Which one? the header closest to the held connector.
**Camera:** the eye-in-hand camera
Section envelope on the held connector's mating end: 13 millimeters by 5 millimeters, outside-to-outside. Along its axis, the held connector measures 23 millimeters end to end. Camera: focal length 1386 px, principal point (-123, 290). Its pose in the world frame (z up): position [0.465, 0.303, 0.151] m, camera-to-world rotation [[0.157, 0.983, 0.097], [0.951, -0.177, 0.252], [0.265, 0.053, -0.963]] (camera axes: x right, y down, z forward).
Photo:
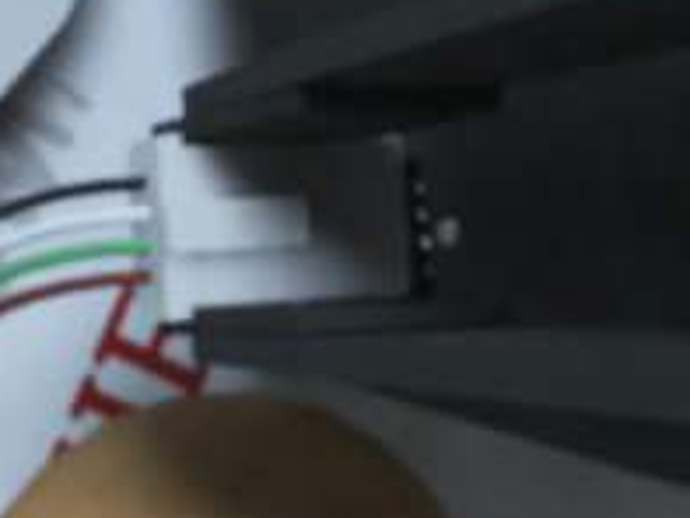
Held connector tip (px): (390, 217)
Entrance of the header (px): (409, 231)
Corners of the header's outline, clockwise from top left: (381, 158), (419, 156), (438, 306), (400, 303)
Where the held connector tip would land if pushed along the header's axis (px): (437, 208)
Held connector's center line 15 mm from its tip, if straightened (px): (233, 249)
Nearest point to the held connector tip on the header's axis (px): (363, 241)

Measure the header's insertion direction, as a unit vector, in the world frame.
[-0.01, 1.00, 0.00]

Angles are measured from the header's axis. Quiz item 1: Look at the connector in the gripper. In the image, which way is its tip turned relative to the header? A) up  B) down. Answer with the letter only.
B

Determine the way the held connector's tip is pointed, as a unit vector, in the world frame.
[0.12, 0.99, 0.00]

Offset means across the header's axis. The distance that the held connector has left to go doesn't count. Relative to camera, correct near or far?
Far

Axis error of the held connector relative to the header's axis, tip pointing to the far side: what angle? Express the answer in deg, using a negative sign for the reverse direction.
1

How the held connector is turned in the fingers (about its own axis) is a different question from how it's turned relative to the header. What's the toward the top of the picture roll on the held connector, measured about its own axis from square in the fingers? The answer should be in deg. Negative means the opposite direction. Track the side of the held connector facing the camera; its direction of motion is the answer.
0

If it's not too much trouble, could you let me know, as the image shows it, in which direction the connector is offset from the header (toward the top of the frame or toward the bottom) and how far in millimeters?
Toward the top of the frame, 2 mm
